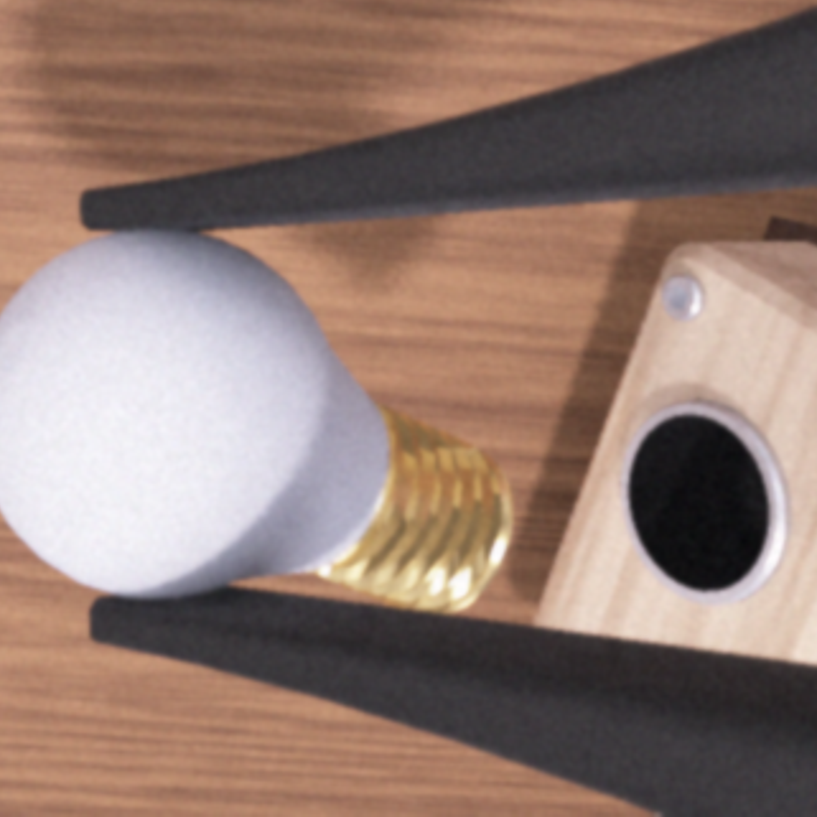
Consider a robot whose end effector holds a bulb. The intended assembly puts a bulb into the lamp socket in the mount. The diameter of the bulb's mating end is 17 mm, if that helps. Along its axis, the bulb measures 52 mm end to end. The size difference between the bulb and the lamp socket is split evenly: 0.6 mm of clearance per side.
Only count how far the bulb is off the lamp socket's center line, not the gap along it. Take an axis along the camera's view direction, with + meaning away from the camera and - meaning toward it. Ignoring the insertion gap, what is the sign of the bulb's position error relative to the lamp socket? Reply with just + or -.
+

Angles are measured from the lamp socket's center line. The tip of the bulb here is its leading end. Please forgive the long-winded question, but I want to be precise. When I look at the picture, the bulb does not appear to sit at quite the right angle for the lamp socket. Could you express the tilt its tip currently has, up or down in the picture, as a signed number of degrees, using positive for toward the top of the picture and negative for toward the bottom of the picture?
-21°
